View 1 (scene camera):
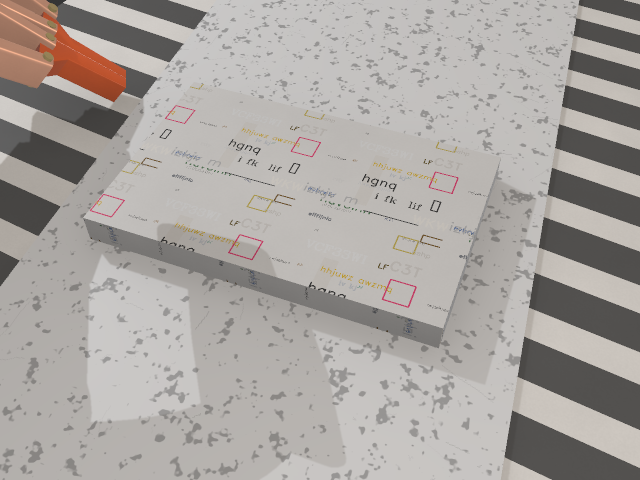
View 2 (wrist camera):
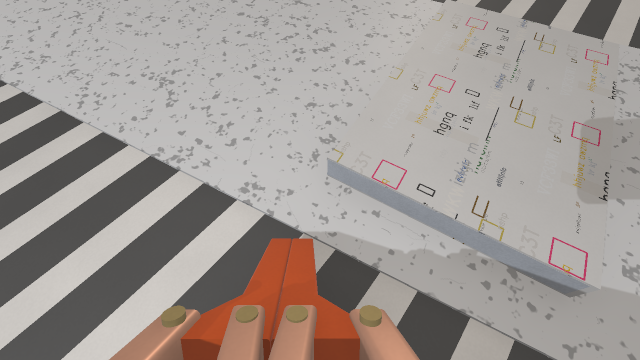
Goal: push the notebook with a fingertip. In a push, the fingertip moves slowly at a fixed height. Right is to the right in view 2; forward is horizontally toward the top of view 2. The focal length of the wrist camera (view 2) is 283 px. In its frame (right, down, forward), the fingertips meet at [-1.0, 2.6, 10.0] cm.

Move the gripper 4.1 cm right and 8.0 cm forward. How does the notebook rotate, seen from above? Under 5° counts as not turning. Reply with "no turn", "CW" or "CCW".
CW

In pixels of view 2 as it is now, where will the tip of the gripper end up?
[381, 97]
